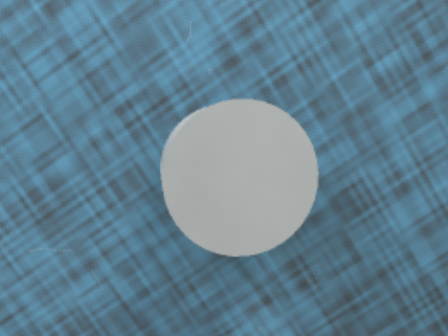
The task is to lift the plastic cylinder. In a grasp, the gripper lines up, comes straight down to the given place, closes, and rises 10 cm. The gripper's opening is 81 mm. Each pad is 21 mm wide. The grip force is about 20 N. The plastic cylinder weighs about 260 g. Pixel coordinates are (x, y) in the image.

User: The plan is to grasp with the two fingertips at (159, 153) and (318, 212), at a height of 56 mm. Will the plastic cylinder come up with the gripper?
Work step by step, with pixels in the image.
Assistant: Way in: clear.
The fingers overlap it by 25 mm from their tips.
Width at the pads: 67 mm
Once gripped, the pads press on it head-on.
Weight: about 260 g
Center of mass: (229, 173), 2 mm horizontally from the middle of where it's gripped
The pads can hold that.
Answer: Yes.
